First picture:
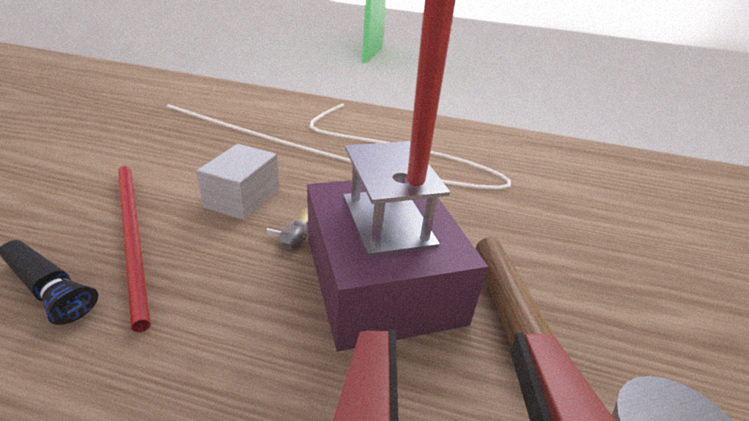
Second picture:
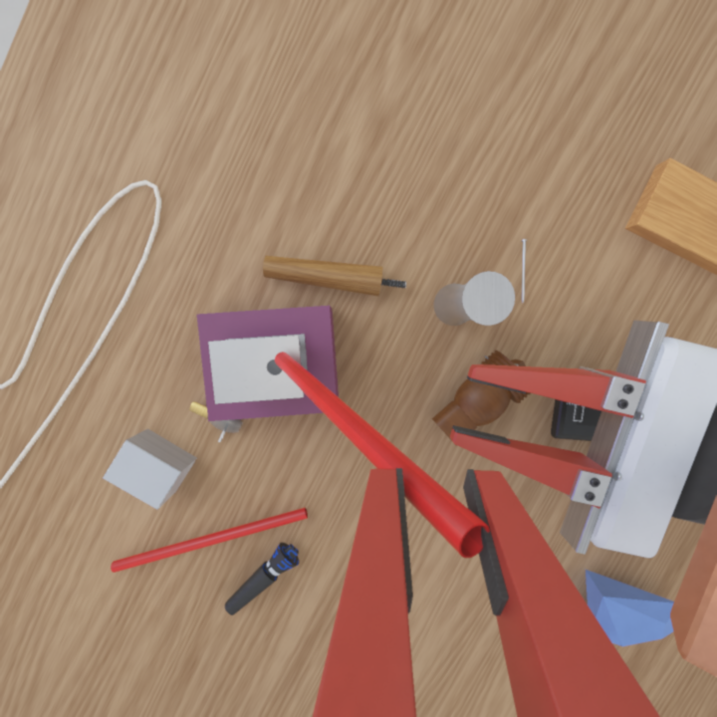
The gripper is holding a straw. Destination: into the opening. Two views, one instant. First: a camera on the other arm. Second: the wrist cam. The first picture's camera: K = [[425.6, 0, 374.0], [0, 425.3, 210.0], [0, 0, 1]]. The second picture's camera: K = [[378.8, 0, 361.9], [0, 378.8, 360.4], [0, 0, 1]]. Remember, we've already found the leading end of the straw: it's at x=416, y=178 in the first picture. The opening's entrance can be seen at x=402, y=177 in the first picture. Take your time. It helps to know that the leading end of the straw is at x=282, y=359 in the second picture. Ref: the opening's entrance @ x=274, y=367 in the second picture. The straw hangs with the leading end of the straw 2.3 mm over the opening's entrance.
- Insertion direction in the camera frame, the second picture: [-0.04, -0.10, 0.99]

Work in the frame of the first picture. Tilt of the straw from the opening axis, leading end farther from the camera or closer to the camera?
Farther
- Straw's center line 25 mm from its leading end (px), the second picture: x=294, y=371
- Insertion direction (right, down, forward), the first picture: [-0.07, 0.82, 0.57]

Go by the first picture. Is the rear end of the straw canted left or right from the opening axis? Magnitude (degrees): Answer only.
1 deg left

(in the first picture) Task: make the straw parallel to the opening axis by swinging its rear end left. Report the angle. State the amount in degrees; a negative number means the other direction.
-1
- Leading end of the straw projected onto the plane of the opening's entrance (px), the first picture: x=415, y=182
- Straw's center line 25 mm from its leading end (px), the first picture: x=420, y=144
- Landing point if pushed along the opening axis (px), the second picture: x=282, y=358
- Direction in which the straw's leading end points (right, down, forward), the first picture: [0.01, 0.48, 0.88]

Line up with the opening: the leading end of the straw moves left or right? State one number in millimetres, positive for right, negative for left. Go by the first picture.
-6.3

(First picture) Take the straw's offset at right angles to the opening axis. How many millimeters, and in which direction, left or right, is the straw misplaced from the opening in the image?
6.3 mm, right
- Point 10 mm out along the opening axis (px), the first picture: x=404, y=158

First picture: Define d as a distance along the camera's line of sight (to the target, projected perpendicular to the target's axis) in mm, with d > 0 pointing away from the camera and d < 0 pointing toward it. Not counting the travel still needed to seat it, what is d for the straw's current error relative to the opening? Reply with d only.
-2.7
